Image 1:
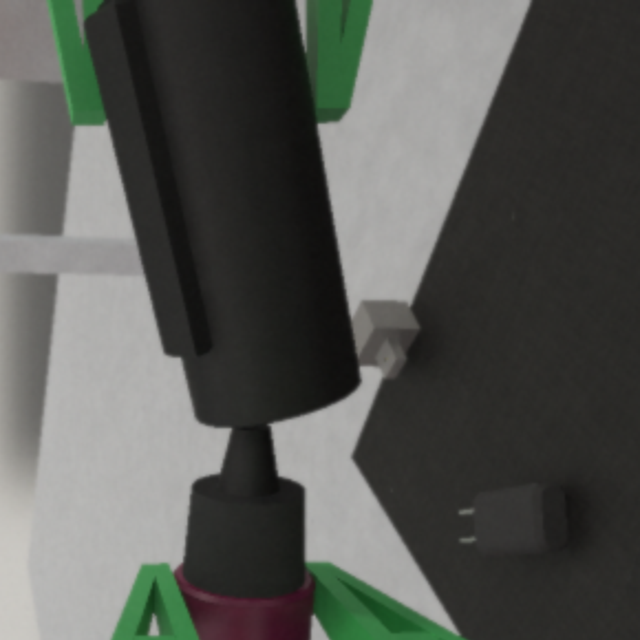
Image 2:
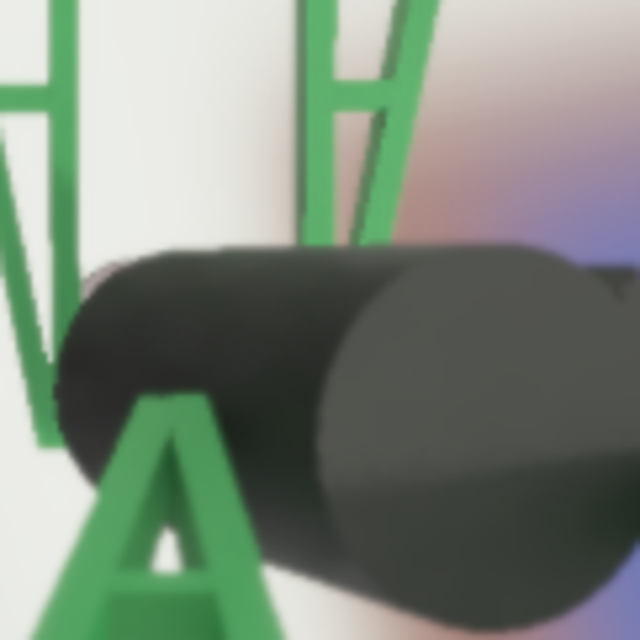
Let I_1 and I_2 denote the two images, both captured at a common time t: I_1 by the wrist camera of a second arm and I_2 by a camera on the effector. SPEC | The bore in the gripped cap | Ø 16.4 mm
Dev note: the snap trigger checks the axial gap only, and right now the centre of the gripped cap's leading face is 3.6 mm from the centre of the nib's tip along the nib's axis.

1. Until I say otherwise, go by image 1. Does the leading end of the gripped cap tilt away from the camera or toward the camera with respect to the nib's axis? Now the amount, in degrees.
4.1° away
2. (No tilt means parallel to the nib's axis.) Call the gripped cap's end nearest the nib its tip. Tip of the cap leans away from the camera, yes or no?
Yes
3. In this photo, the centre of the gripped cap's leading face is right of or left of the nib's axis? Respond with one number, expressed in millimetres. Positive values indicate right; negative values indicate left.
2.8
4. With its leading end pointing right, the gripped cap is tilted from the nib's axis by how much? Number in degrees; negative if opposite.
14.7
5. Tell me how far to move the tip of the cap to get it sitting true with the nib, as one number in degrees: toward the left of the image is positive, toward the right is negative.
14.7°
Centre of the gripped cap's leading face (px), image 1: (276, 399)
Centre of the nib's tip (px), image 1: (251, 426)
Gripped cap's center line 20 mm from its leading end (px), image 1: (242, 233)
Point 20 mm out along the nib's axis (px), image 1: (261, 258)
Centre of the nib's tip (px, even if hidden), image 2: (216, 403)
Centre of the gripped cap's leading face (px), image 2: (186, 388)
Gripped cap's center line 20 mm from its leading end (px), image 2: (296, 405)
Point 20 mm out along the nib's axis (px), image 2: (247, 427)
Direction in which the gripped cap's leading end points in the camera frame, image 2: [-0.27, -0.01, 0.96]
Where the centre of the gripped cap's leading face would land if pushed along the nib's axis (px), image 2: (181, 384)
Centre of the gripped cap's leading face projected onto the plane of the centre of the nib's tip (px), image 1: (274, 428)
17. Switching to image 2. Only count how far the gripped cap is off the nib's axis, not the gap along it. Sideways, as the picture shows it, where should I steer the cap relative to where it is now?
Further right
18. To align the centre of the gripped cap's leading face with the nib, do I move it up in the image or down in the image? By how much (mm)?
1.3 mm down
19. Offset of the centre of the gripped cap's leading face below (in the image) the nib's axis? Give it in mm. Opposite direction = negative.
-1.3
